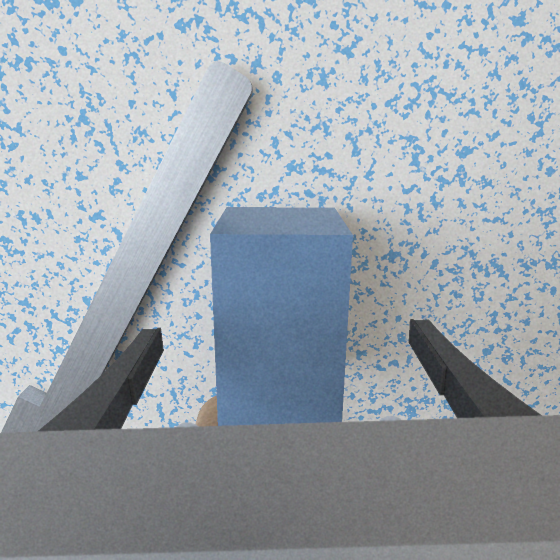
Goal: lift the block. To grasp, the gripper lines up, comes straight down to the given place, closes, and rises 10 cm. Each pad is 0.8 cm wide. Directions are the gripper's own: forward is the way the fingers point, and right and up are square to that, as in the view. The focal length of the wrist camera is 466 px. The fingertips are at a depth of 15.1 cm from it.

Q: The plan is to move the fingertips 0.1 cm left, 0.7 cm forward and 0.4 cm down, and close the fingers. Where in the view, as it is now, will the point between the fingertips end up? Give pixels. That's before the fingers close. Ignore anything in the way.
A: (281, 336)

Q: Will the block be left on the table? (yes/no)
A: yes
